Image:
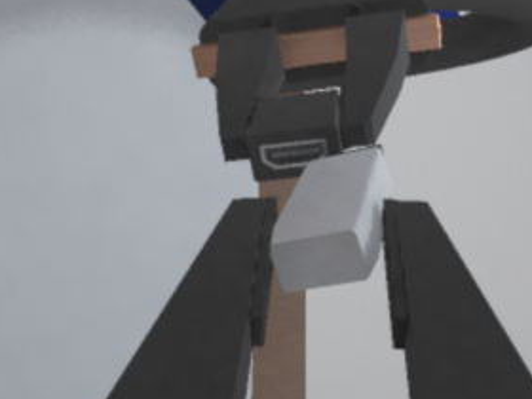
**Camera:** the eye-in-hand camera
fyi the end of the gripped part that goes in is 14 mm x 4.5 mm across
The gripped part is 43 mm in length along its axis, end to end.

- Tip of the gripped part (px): (355, 158)
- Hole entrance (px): (294, 154)
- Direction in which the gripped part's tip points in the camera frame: [0.19, -0.25, 0.95]
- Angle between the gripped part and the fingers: 17°
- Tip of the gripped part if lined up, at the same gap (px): (294, 156)
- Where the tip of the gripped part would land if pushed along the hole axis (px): (355, 156)
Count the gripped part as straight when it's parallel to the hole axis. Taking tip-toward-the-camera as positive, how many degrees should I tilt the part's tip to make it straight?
4 degrees
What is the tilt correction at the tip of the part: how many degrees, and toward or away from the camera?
4° toward the camera
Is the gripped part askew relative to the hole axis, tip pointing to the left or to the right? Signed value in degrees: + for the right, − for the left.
9
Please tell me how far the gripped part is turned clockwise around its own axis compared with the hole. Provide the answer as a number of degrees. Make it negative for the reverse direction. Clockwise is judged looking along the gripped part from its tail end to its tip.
-9
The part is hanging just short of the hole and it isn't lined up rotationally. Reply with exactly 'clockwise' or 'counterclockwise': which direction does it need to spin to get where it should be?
clockwise
